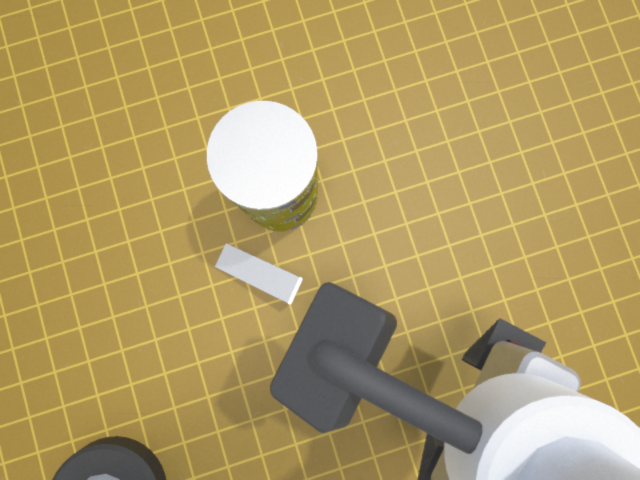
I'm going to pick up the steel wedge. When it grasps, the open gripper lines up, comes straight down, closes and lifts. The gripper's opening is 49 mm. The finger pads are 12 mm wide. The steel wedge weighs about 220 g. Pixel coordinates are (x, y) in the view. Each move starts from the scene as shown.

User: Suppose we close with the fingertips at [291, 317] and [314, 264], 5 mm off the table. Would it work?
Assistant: Yes.

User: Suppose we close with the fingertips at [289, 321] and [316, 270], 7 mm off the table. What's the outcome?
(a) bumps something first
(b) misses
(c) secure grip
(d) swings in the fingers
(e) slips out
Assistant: c
